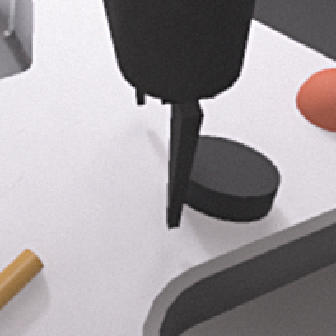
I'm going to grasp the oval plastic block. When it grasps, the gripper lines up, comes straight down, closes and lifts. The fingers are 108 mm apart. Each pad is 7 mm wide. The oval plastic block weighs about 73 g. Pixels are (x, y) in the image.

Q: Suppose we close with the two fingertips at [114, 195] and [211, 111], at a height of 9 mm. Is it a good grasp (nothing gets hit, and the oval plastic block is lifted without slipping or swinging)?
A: No.
